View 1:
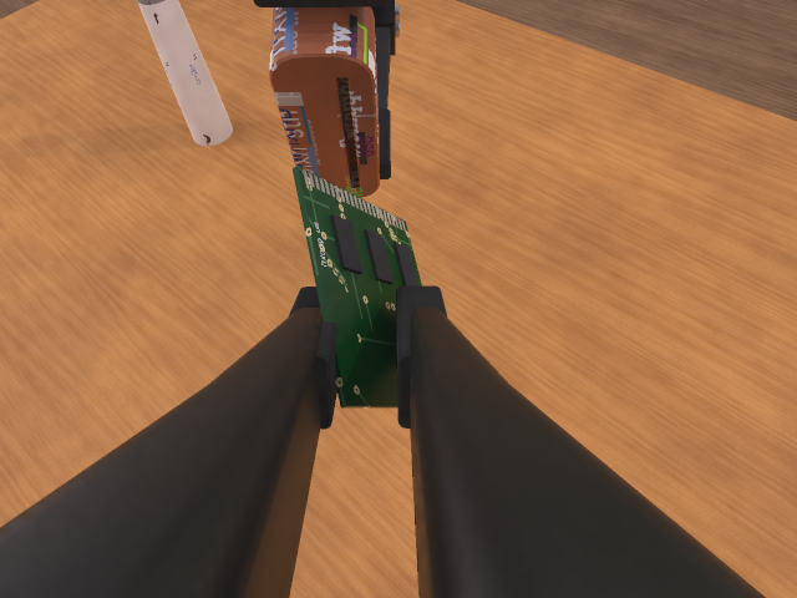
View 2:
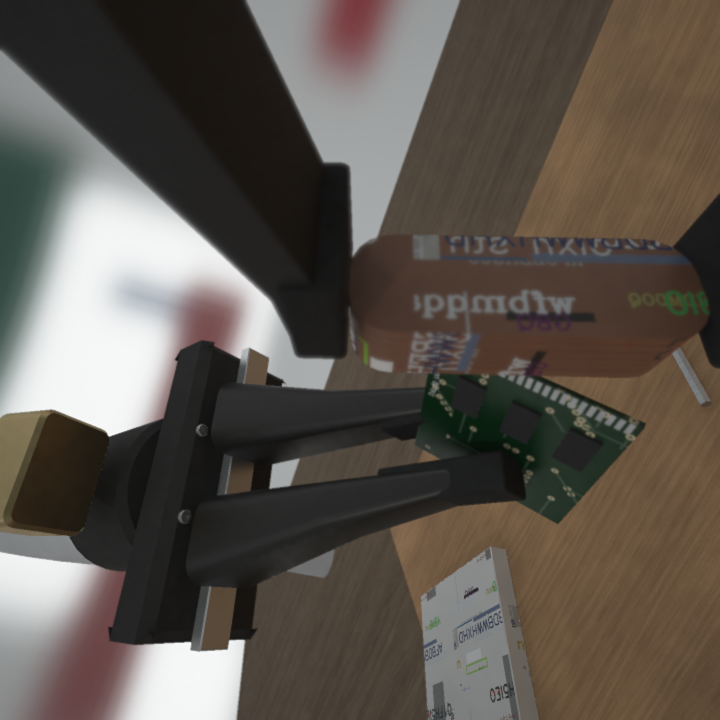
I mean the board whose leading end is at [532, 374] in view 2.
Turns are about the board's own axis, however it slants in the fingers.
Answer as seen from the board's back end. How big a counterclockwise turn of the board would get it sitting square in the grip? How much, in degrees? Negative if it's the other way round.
-31
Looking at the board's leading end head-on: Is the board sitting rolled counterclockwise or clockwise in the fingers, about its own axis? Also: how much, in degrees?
Clockwise, 31 degrees
